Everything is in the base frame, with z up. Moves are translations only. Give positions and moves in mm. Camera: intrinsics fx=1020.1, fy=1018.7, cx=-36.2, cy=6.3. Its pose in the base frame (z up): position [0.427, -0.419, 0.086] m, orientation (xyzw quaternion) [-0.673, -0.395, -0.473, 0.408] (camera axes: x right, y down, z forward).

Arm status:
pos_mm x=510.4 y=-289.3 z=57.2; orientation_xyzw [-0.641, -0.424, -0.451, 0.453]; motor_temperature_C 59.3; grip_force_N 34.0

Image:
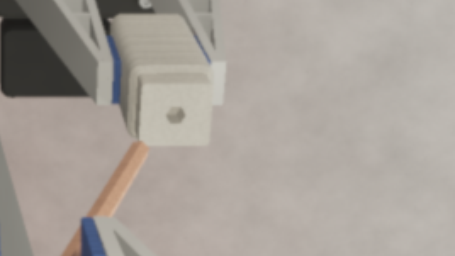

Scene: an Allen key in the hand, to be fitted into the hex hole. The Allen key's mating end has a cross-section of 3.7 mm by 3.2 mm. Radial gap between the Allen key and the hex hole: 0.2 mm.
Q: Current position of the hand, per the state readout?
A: x=510.4 y=-289.3 z=57.2
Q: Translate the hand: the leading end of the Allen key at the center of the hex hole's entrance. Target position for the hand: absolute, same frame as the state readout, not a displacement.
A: x=513.3 y=-272.3 z=63.9
